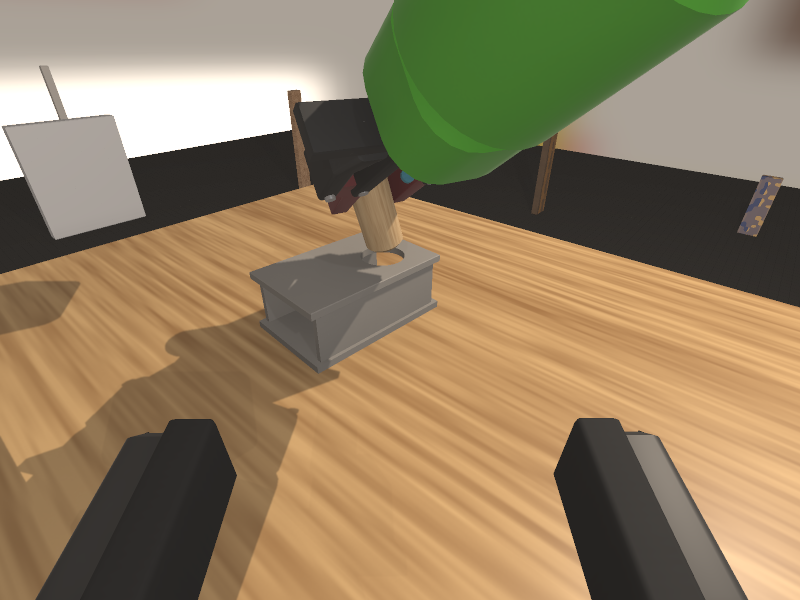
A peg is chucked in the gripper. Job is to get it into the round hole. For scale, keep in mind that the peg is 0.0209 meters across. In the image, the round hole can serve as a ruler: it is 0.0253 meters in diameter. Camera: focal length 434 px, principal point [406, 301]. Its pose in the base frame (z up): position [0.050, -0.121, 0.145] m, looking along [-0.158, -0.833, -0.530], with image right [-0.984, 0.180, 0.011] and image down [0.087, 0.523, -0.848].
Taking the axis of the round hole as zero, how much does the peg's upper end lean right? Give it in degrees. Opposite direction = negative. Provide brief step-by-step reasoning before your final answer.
Bottom at [385, 243]
30 mm back along its center line: [370, 194]
If it were straight, that would be at [384, 190]
The difference has a component of 13.6 px left
At about 1.94 px/mm, that's 13.6 / 1.94 = 7.0 mm
Its upper end leans asin(7.0 / 30) = 13° that way, so its bottom points right
Final answer: -13
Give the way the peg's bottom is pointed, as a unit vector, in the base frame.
[-0.25, -0.09, -0.97]
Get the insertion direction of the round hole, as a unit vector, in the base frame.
[0.00, 0.00, -1.00]
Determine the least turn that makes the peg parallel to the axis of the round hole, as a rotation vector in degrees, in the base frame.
[5, -14, 0]
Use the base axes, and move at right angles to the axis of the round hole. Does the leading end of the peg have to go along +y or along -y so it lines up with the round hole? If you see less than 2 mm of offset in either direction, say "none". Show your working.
Move right ≈ -1.7 mm, along [-0.99, 0.13, 0.00]
Move farther from the camera ≈ 2.8 mm, along [-0.13, -0.99, 0.00]
y: -1.7 × 0.13 + 2.8 × -0.99 = -3.0 mm
Final answer: -y
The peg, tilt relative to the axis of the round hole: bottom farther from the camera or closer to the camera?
Farther
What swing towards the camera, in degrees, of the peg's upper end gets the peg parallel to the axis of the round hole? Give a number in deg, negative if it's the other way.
-7
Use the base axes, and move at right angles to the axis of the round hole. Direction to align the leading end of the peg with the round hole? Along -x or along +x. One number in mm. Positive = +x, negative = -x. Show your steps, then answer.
Move right ≈ -1.7 mm, along [-0.99, 0.13, 0.00]
Move farther from the camera ≈ 2.8 mm, along [-0.13, -0.99, 0.00]
x: -1.7 × -0.99 + 2.8 × -0.13 = 1.3 mm
Final answer: +1.3
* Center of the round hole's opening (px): [382, 255]
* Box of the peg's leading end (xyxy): [370, 235, 400, 252]
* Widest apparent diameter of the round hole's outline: 44 px
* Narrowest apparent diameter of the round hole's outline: 19 px
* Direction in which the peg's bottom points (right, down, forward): [0.22, 0.75, 0.62]
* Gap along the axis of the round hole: 8.5 mm
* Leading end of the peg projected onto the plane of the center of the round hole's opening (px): [385, 257]
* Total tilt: 15°
